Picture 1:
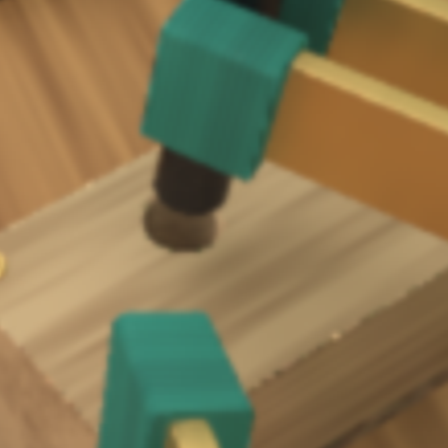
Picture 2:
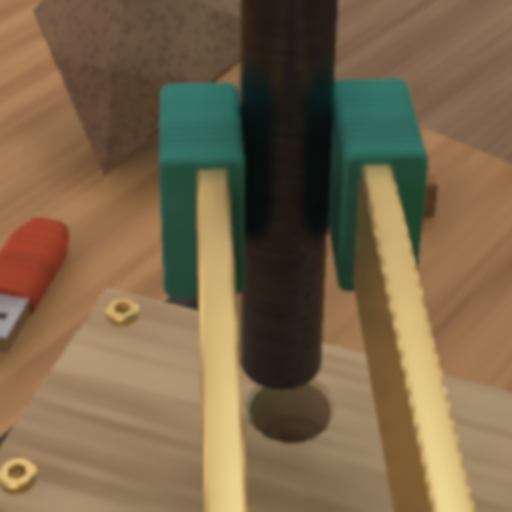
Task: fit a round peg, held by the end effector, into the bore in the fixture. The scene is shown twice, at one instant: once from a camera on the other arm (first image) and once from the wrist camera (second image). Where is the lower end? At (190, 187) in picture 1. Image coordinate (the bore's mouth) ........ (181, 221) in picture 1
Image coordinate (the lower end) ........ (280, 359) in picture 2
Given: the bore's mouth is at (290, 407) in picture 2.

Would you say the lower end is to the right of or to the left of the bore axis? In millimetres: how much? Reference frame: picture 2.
2 mm left
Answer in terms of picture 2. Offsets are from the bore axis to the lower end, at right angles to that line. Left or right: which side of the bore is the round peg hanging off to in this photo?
left
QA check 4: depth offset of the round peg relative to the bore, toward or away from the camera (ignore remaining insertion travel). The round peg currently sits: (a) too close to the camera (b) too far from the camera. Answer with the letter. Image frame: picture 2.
a
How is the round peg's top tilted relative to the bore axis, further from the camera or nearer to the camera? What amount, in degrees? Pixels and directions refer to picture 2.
0 deg
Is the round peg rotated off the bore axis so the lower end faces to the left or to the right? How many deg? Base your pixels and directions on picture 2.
0 deg
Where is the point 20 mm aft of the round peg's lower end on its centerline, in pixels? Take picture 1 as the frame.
(212, 101)
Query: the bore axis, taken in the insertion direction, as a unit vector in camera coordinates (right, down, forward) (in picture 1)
[0.01, 0.62, 0.79]
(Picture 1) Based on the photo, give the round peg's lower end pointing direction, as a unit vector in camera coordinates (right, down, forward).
[0.01, 0.62, 0.79]
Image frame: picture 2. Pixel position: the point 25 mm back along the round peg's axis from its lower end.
(284, 226)
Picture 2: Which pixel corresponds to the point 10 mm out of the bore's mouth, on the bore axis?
(292, 359)
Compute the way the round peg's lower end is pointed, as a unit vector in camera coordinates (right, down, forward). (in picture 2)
[-0.01, 0.86, 0.51]
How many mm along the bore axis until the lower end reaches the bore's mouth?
11 mm
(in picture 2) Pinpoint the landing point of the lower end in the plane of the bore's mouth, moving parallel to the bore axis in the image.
(279, 411)
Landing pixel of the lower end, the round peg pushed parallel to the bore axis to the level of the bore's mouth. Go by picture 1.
(179, 229)
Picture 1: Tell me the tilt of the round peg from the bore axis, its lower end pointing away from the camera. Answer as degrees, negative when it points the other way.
0
